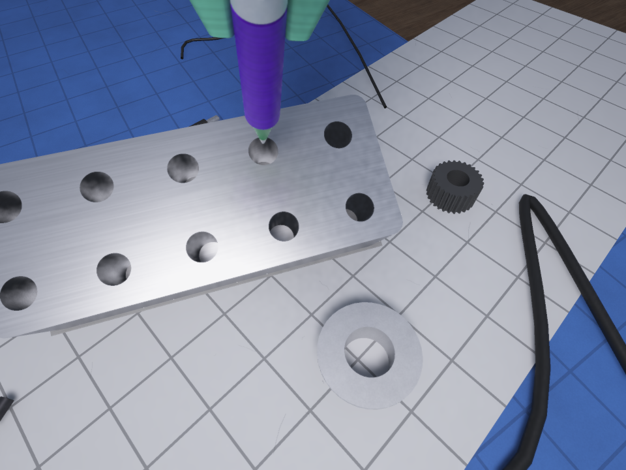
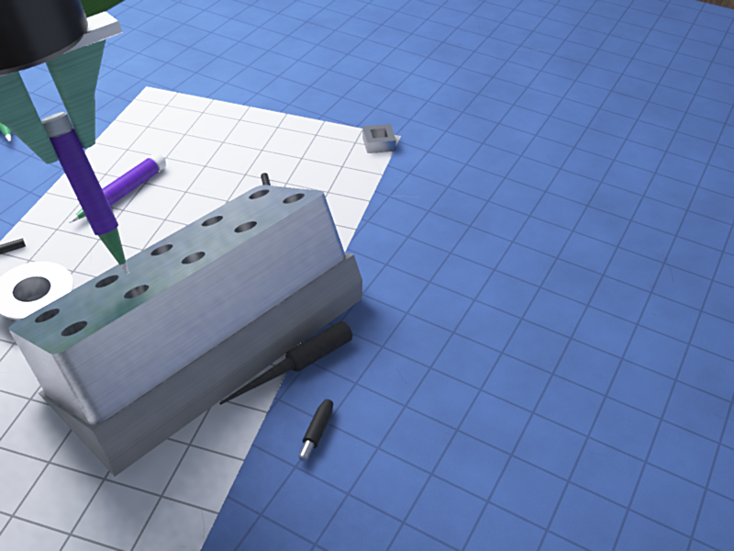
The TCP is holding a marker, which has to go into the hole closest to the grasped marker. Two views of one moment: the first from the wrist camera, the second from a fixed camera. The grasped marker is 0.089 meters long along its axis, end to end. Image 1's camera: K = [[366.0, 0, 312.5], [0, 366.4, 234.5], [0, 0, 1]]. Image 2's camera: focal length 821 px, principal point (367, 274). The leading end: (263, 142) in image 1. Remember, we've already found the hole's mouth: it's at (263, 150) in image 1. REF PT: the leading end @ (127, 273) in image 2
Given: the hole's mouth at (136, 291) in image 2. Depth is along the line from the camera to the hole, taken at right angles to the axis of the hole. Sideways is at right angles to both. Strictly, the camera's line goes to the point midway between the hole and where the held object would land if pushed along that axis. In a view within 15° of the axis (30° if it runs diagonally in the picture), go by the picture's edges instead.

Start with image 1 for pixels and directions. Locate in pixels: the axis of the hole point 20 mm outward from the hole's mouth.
(262, 132)

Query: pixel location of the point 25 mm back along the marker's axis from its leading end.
(262, 115)

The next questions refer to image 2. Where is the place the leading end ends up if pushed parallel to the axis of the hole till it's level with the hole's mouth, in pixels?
(136, 291)

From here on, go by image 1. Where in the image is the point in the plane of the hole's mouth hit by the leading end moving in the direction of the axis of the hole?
(263, 151)

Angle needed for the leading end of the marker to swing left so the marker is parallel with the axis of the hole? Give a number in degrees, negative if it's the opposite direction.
0.2
